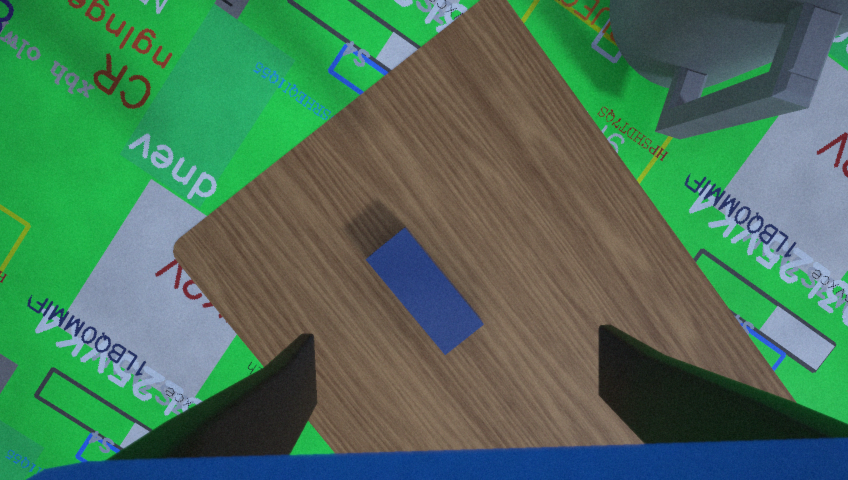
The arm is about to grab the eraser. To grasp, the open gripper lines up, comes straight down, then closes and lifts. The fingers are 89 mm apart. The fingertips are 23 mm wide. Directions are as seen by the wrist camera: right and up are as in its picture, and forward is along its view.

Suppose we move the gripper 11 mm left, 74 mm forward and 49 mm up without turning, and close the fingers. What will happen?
A finger catches its edge, and pushes it aside.
